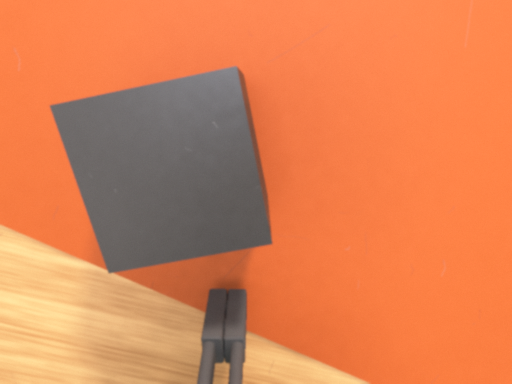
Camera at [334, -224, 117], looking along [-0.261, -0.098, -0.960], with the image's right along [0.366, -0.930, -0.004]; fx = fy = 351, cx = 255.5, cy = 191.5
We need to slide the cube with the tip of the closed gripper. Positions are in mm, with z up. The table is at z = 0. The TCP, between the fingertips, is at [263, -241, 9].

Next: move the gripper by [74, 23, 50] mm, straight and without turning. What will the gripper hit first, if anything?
The cube

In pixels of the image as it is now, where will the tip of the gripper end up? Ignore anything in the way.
[227, 49]

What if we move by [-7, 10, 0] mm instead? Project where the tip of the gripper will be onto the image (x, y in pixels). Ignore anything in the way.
[195, 307]

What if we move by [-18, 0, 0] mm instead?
[211, 339]
